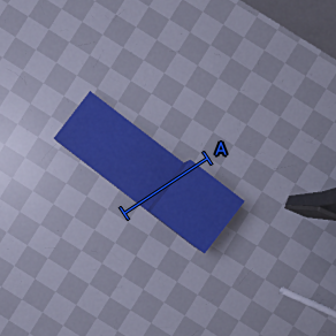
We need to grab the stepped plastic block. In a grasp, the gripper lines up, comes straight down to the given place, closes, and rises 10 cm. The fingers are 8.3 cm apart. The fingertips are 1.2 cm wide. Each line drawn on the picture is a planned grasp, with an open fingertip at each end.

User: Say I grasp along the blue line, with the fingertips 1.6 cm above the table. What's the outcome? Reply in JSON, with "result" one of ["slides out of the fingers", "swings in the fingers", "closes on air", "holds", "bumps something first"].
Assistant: {"result": "slides out of the fingers"}
